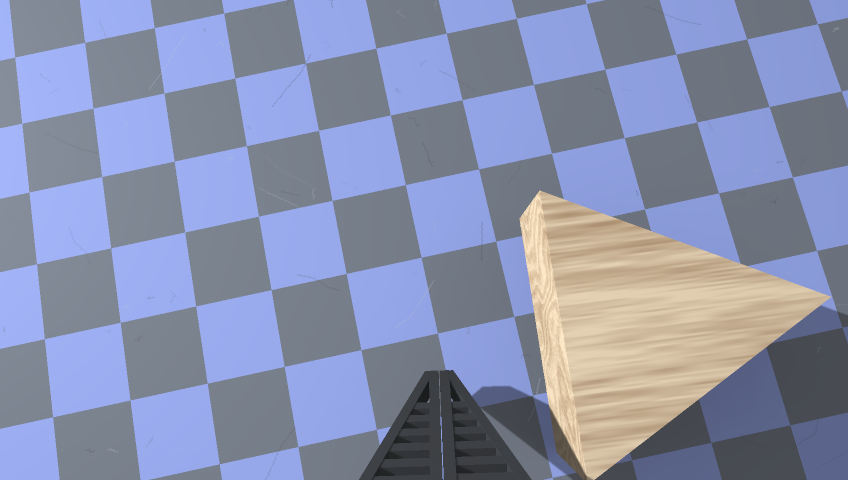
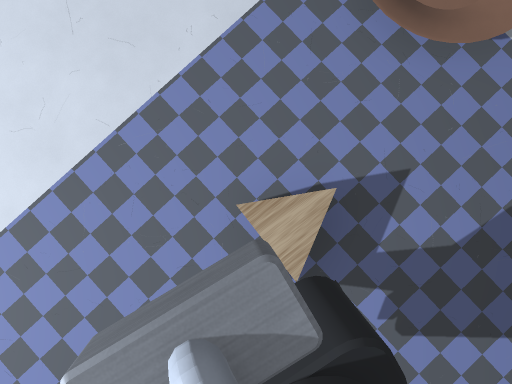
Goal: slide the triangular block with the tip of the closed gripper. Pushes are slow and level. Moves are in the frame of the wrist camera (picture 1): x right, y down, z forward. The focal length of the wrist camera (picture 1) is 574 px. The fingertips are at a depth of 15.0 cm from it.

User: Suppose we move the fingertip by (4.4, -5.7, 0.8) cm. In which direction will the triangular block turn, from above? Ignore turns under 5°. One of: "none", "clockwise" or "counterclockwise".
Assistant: clockwise

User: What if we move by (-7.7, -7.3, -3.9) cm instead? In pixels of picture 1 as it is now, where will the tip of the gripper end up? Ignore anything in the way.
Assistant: (43, 48)

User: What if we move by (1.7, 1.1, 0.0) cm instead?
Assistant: (502, 421)
